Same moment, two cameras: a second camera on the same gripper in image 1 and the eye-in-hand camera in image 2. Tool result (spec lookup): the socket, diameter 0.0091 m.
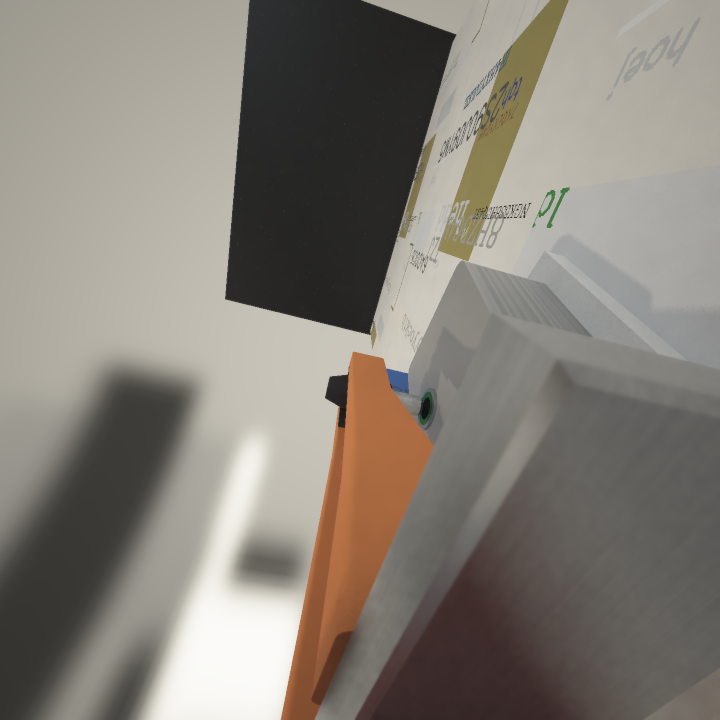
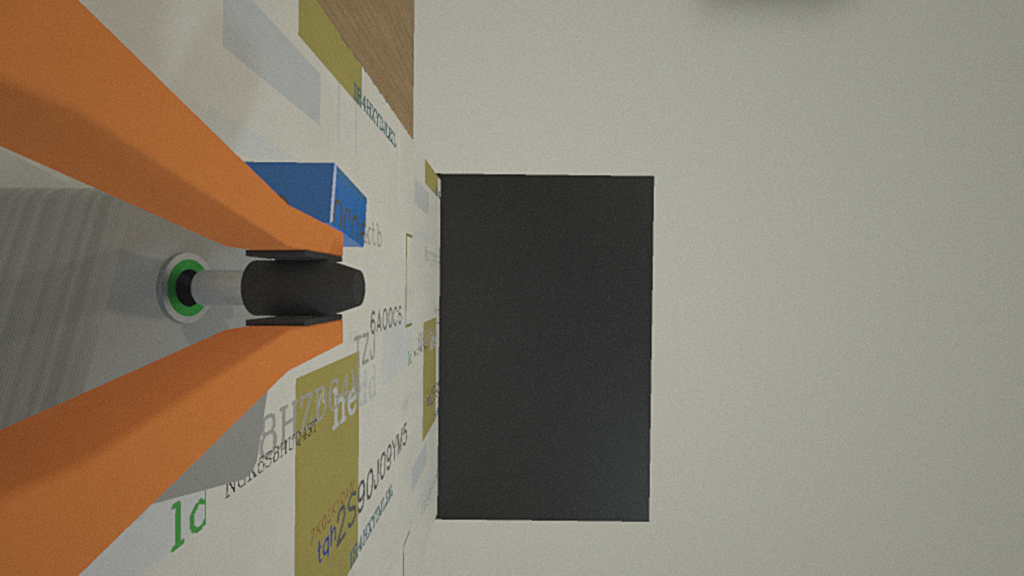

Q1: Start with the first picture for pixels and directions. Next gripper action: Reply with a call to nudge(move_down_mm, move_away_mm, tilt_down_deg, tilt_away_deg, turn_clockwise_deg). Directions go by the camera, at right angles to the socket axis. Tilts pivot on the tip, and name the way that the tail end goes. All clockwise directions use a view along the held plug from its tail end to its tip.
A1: nudge(0.0, 0.0, -1, 0, 0)
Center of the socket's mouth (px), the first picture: [425, 408]
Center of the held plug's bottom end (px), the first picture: [420, 407]
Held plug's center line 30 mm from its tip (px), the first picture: [348, 391]
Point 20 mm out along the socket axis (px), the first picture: [378, 397]
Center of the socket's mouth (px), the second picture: [189, 287]
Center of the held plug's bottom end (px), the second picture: [199, 287]
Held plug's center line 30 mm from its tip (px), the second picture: [324, 287]
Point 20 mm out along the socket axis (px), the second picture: [273, 288]
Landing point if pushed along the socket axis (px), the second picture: [189, 287]
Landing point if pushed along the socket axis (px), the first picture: [425, 408]
